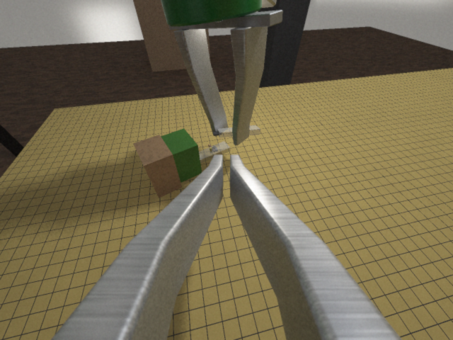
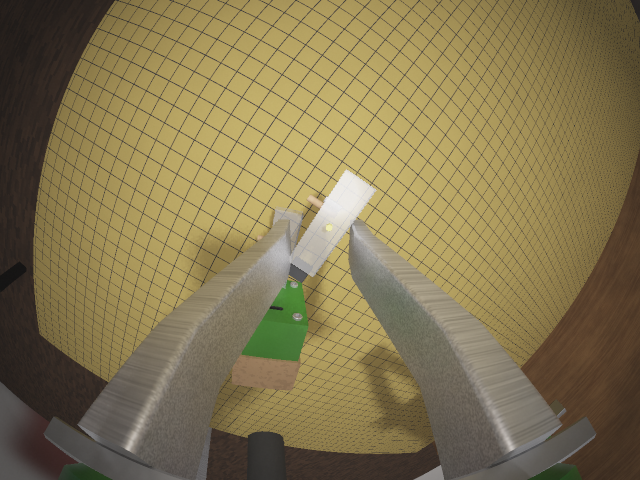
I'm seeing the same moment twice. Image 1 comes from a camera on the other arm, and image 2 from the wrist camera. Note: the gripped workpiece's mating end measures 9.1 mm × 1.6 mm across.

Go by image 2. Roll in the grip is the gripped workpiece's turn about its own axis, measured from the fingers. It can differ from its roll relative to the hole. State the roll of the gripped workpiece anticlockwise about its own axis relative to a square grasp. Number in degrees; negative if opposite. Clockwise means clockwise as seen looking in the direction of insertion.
-4

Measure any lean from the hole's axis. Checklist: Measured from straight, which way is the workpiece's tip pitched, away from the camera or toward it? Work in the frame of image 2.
The tip is pitched 6° toward the camera.

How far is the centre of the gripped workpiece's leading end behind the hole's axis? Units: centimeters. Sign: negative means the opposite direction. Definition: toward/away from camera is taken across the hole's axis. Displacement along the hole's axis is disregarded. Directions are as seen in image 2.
-0.72

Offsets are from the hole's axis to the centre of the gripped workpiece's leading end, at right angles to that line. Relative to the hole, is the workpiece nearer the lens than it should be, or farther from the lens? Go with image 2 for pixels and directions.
Nearer

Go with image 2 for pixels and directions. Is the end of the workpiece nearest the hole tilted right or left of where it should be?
left

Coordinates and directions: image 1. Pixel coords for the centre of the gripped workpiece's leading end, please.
(213, 133)

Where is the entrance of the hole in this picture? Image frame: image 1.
(191, 144)

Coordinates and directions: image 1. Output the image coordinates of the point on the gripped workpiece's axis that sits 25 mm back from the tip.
(235, 131)

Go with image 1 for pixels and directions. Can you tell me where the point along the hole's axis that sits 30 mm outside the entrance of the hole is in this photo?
(215, 135)

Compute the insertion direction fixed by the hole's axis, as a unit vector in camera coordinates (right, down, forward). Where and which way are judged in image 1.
[-0.84, 0.40, -0.36]

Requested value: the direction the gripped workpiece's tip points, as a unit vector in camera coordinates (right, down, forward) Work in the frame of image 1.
[-0.98, 0.12, -0.18]

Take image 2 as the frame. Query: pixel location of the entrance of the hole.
(273, 307)

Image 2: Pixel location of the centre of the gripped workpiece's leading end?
(293, 277)

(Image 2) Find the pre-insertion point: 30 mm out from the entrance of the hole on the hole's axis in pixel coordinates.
(284, 256)

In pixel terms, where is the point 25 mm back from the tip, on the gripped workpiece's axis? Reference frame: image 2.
(324, 232)

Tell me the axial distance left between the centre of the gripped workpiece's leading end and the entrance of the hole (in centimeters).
2.43 cm

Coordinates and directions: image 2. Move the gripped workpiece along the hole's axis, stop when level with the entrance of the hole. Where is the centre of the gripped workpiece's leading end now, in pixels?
(284, 318)

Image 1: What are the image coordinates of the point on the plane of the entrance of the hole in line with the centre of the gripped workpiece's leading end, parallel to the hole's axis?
(193, 141)

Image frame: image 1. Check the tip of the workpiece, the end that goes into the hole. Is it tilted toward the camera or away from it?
Away from it

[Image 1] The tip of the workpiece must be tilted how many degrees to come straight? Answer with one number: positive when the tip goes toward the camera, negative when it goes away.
+14°
